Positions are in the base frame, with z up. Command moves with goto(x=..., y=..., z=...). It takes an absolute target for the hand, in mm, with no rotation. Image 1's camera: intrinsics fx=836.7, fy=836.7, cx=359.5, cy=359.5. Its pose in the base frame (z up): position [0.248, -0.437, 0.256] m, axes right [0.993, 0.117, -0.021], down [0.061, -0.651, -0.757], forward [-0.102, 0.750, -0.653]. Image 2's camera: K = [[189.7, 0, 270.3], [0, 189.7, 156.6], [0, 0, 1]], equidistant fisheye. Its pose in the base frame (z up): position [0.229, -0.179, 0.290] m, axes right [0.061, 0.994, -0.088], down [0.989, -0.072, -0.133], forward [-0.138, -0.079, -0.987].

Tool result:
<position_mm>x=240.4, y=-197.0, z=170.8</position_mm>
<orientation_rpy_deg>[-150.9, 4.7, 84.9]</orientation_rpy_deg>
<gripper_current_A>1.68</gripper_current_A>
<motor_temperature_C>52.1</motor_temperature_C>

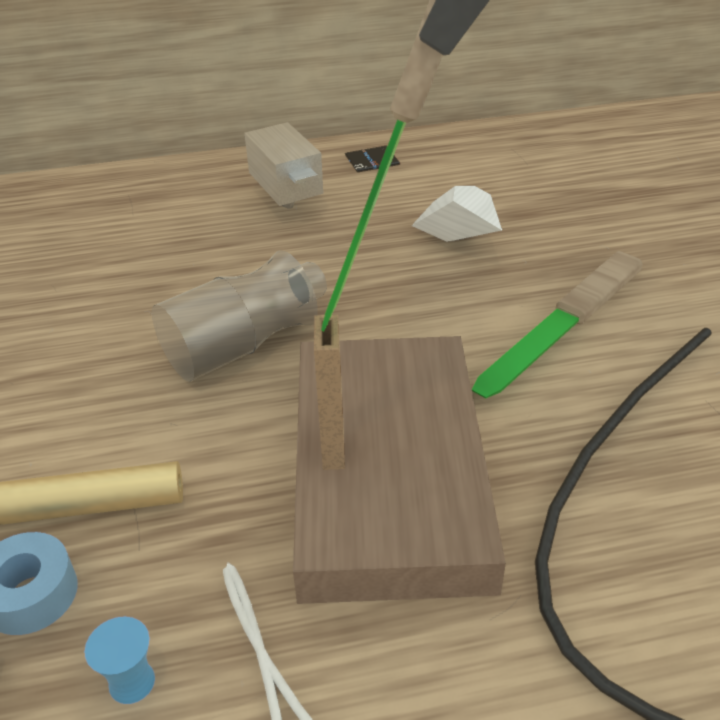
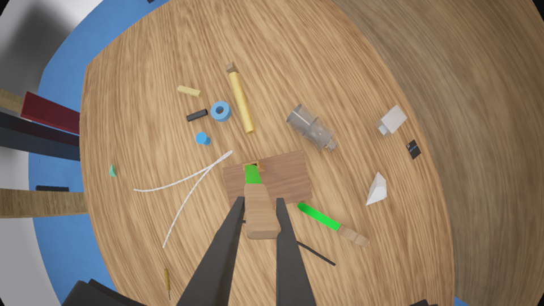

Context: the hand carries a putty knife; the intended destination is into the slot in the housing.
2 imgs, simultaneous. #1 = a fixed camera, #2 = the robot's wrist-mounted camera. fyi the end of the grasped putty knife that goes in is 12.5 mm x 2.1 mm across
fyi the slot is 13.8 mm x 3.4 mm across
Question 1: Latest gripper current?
1.68 A
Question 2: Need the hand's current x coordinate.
240.4
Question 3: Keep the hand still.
goto(x=240.4, y=-197.0, z=170.8)
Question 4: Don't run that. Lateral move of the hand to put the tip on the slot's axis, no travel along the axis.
goto(x=240.8, y=-196.9, z=170.8)
